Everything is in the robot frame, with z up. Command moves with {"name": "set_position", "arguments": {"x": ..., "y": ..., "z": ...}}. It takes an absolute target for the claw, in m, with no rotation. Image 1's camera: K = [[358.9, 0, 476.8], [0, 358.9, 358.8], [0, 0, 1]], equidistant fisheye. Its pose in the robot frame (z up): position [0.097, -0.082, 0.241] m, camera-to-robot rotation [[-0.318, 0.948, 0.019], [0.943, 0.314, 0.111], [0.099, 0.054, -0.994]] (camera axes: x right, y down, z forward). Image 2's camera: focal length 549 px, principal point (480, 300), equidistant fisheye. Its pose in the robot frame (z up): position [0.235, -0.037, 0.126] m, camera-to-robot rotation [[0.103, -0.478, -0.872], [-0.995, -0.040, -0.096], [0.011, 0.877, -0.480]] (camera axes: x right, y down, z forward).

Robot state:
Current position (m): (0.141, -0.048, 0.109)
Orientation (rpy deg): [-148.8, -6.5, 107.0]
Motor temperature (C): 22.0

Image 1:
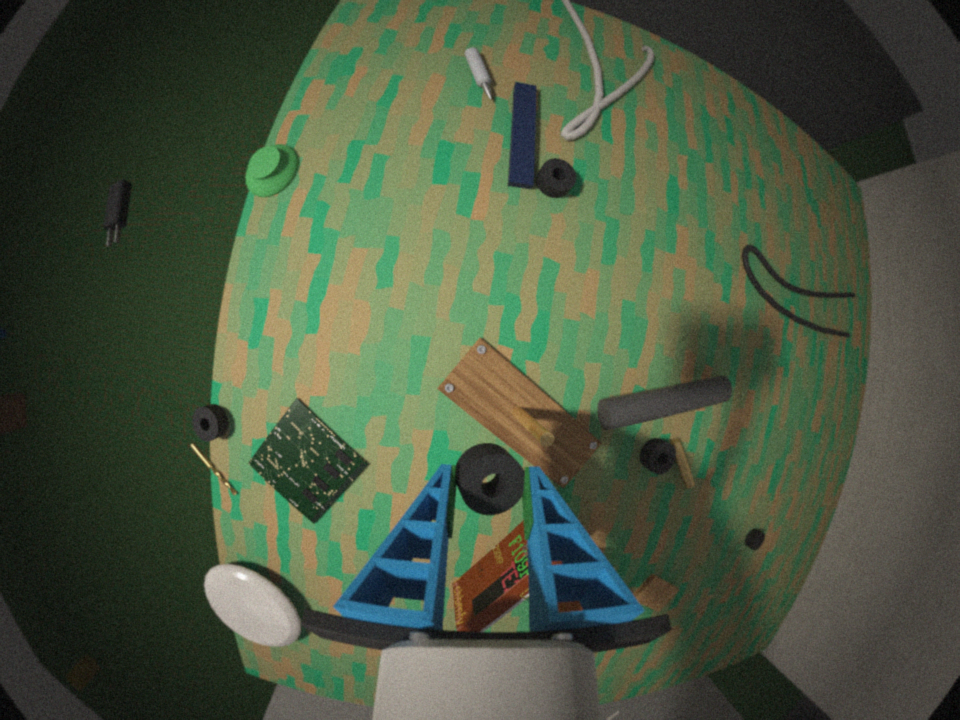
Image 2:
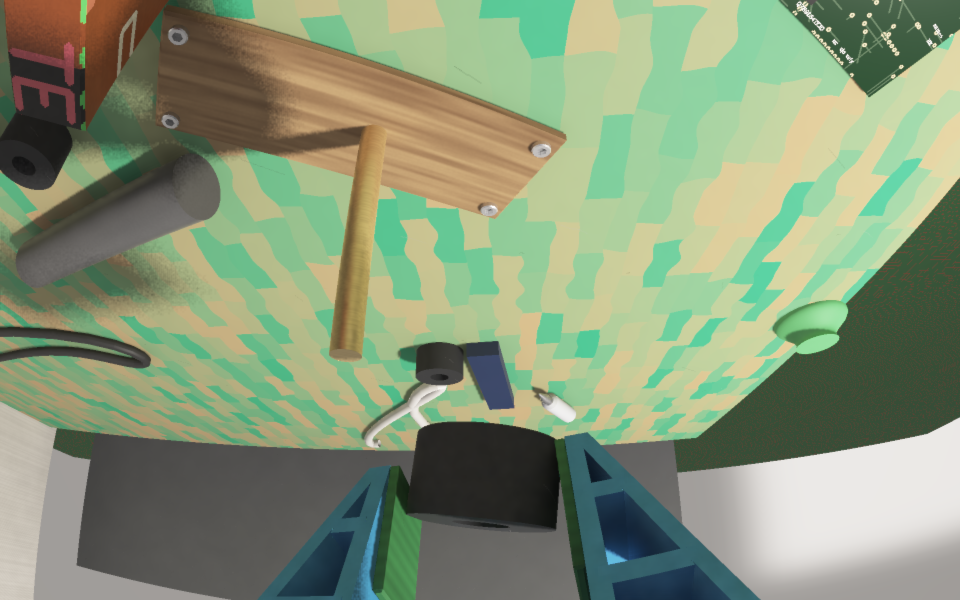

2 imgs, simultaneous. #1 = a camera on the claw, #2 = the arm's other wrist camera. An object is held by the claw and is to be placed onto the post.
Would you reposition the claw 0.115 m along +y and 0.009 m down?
{"name": "set_position", "arguments": {"x": 0.141, "y": 0.067, "z": 0.100}}

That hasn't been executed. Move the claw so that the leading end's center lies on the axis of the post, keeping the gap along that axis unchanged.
{"name": "set_position", "arguments": {"x": 0.125, "y": -0.019, "z": 0.109}}
